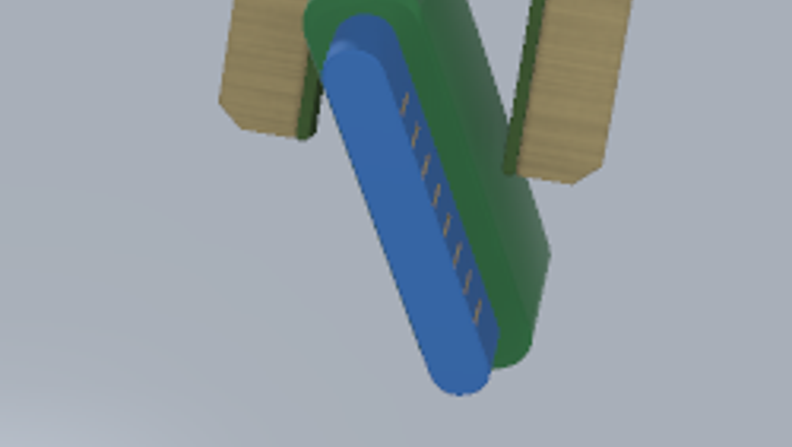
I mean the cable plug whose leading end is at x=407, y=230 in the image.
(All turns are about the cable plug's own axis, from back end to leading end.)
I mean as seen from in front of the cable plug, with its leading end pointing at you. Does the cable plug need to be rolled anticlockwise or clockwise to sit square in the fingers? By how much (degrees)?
clockwise, 24°

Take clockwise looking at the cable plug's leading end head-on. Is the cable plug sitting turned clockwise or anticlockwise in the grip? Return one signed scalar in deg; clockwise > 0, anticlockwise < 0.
-24

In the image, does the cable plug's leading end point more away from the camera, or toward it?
toward

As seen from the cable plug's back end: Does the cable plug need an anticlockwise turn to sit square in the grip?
yes
